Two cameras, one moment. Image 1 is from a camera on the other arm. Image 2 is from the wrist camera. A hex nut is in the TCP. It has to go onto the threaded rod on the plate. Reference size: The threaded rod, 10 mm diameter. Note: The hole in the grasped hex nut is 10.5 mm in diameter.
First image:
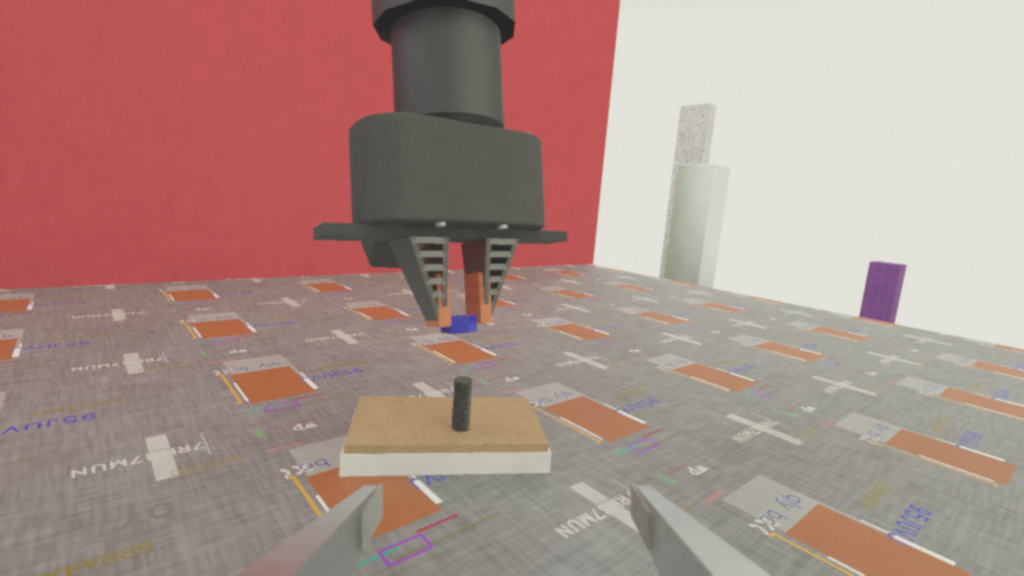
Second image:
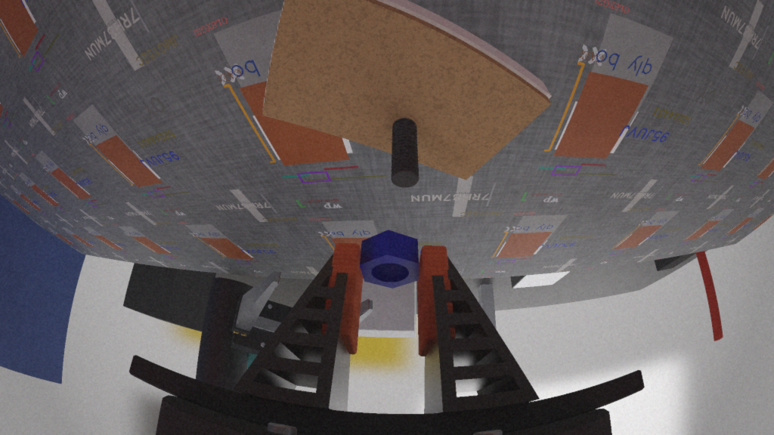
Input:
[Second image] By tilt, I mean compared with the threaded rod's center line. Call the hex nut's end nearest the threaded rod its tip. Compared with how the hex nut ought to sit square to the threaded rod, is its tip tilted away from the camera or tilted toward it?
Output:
Away from the camera
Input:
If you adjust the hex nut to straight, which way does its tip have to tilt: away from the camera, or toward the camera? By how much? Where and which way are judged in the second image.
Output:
Toward the camera, 12.7 degrees
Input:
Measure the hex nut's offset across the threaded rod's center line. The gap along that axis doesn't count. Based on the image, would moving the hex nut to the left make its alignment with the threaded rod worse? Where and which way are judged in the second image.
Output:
Yes
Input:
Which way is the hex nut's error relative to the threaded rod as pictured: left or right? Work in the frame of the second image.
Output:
Left
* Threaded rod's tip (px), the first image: x=463, y=379
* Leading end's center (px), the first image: x=459, y=332
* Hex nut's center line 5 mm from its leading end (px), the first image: x=458, y=322
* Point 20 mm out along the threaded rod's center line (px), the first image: x=465, y=342
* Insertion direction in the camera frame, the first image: [-0.07, 0.98, 0.17]
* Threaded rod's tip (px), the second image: x=404, y=180
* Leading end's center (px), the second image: x=390, y=248
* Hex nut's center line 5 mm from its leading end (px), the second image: x=390, y=262
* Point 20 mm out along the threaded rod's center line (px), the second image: x=404, y=232
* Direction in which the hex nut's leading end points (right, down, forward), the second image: [0.03, -0.74, 0.67]
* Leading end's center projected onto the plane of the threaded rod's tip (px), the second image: x=392, y=179
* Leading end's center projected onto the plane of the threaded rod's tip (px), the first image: x=456, y=380
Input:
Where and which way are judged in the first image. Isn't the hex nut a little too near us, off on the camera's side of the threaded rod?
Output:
Yes
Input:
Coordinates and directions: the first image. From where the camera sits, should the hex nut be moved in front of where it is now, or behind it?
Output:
behind
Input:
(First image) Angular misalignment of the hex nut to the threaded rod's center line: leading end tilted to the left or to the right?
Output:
Right
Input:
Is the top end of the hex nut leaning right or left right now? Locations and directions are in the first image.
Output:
Left
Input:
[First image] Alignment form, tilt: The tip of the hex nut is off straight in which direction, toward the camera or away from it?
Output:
The tip is off straight by 11.2° toward the camera.
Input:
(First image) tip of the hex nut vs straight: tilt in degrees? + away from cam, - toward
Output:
-11.2°
